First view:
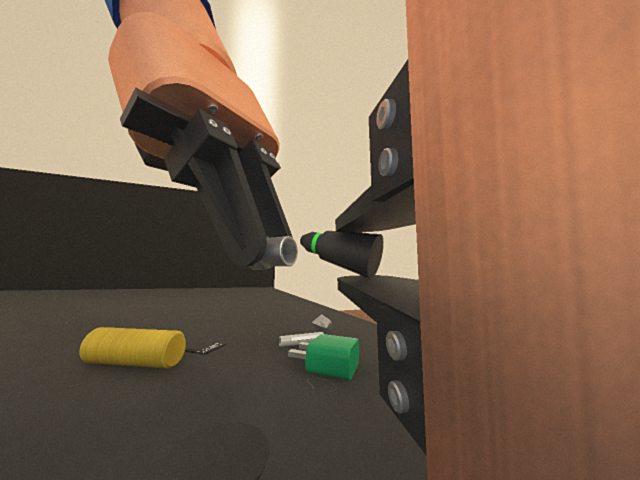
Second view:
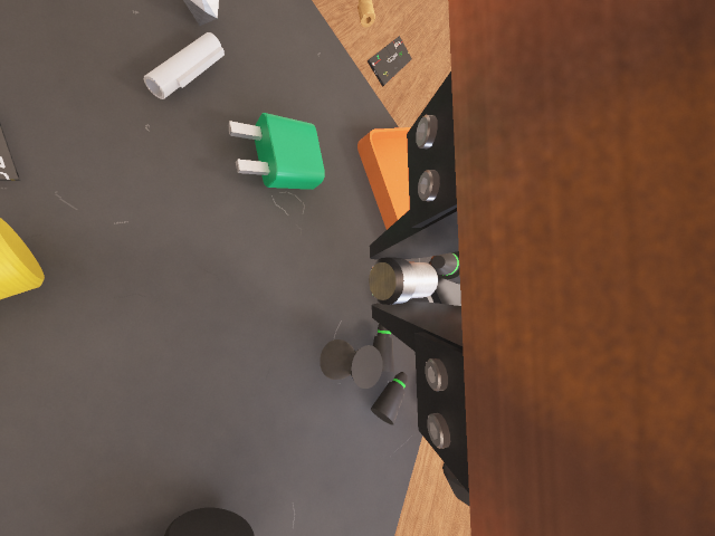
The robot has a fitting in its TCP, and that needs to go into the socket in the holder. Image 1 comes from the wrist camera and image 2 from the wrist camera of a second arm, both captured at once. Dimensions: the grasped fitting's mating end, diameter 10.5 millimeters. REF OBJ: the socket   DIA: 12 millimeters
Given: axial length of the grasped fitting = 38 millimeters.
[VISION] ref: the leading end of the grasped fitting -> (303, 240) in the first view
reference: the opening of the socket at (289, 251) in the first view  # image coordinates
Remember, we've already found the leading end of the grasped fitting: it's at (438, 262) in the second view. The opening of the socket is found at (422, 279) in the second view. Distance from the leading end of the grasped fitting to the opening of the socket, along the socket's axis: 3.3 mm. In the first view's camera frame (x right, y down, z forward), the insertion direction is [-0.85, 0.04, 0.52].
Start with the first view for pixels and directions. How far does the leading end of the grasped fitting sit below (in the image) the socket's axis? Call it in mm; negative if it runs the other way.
-5.2

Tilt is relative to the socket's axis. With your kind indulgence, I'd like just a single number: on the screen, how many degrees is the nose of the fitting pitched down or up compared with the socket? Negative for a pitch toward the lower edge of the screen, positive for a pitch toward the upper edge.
+14°

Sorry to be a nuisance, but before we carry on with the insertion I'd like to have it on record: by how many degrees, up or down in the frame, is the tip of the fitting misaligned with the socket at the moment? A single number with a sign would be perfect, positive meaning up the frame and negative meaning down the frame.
+14°

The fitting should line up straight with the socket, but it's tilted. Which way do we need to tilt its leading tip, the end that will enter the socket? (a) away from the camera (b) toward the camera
b

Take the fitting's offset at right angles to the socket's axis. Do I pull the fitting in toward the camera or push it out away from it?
Pull it in toward the camera, 7.5 mm.

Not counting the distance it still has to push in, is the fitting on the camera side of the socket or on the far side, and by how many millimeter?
On the far side, 7.5 mm.
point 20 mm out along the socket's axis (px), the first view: (326, 249)
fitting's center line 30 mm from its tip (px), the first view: (358, 252)
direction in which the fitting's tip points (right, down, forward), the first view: [-0.83, -0.21, 0.52]
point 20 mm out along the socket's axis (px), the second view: (448, 278)
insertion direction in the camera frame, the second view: [-0.80, 0.01, -0.60]
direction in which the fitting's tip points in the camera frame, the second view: [-0.63, -0.01, -0.78]
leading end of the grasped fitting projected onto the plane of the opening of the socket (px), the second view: (433, 261)
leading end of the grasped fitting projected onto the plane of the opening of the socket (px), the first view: (297, 240)

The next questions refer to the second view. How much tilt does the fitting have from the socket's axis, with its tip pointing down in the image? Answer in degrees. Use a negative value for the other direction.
-2

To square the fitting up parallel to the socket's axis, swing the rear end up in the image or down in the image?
up

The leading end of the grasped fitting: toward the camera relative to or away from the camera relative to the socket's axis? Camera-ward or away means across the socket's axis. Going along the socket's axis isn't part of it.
toward

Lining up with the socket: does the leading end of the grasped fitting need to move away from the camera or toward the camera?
away
